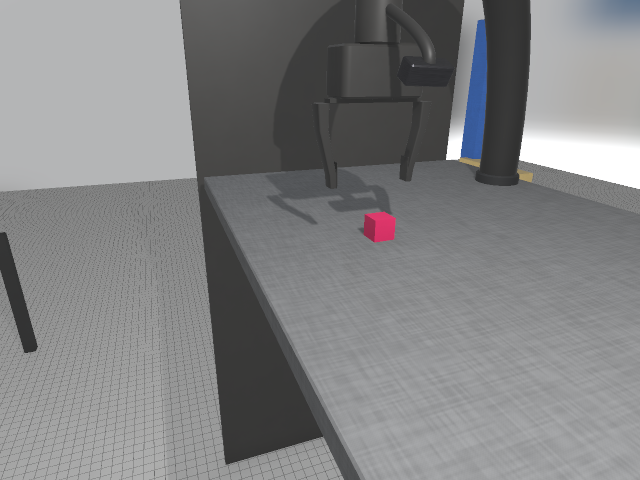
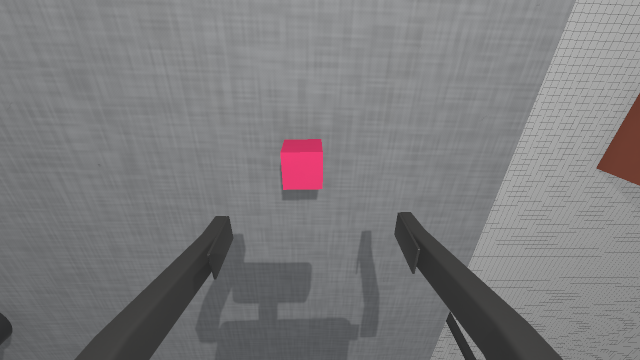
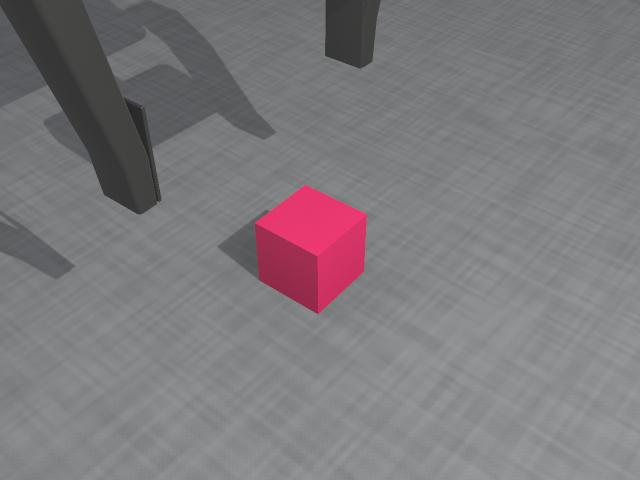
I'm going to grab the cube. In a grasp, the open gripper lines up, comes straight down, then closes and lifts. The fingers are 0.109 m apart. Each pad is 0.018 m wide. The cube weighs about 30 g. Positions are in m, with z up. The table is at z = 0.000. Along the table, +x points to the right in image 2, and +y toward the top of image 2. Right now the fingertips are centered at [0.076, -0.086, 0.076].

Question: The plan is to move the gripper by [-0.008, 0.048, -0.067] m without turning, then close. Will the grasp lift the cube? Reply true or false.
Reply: false
